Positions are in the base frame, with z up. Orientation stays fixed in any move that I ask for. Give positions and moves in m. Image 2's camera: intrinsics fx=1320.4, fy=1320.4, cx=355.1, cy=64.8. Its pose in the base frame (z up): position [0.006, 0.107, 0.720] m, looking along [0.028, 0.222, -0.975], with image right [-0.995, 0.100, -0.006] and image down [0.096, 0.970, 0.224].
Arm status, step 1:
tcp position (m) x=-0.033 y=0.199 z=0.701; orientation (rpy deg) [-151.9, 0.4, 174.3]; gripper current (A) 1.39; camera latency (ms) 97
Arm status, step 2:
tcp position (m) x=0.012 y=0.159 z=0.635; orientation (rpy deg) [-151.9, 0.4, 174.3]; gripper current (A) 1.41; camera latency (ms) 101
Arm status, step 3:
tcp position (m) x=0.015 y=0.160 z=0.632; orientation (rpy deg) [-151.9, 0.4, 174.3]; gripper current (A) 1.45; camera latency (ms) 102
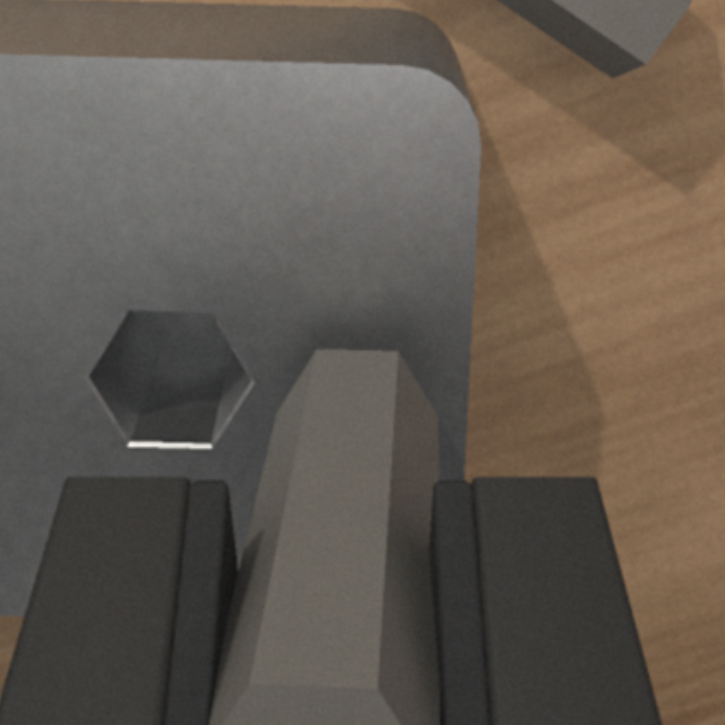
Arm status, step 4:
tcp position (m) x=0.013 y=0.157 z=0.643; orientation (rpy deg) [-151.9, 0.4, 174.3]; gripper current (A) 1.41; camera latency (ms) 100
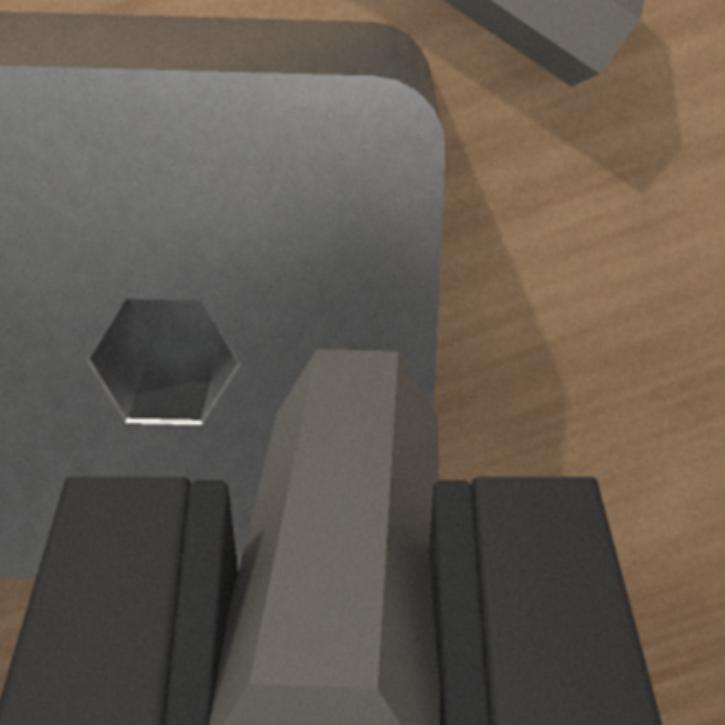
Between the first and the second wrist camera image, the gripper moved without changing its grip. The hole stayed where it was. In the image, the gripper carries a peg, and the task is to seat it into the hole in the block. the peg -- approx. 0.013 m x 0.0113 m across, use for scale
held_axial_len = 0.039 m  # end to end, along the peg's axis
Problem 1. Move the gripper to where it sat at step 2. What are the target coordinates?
x=0.012 y=0.159 z=0.635

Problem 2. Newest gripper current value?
1.41 A
